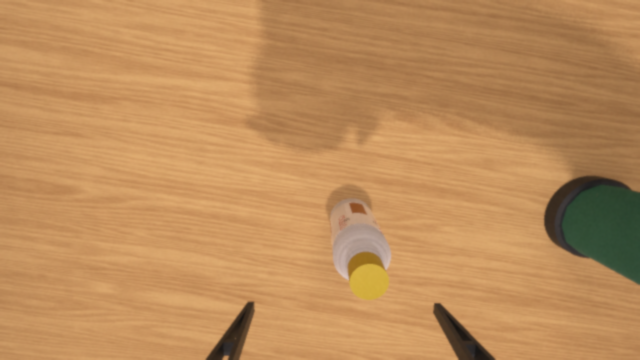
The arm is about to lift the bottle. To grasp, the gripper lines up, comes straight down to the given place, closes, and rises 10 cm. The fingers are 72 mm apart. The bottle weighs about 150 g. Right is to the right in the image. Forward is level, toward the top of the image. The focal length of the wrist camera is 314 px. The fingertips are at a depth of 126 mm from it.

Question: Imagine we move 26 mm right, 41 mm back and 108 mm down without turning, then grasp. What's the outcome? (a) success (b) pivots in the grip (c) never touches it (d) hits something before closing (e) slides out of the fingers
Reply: a

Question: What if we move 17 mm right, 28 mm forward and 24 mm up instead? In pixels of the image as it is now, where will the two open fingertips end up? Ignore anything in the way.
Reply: [289, 272] and [522, 274]

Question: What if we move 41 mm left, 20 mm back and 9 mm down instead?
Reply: [169, 334] and [331, 336]

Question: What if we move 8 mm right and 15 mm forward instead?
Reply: [272, 271] and [456, 273]

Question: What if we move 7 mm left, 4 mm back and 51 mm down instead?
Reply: [260, 258] and [388, 259]
